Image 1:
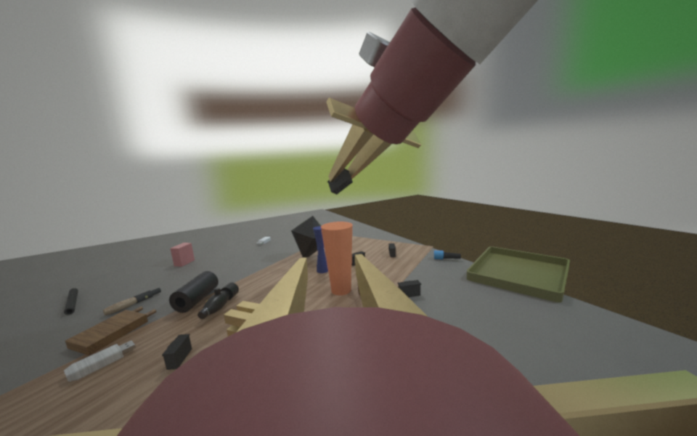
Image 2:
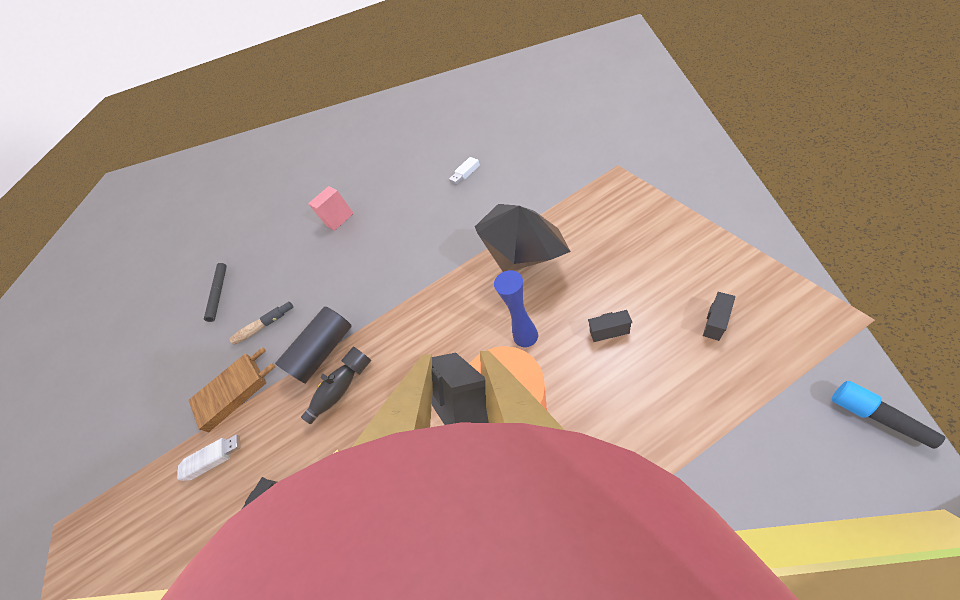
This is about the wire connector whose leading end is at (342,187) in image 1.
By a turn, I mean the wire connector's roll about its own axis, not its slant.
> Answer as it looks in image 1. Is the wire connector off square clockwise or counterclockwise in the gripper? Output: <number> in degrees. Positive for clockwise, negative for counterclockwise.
+18
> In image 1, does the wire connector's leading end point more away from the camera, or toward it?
Toward
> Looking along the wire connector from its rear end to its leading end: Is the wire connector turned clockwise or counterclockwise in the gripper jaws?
Counterclockwise
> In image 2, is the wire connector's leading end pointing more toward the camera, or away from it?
Away
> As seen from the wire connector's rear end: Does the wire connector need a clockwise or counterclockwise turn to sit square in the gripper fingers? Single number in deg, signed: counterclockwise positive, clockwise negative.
-18
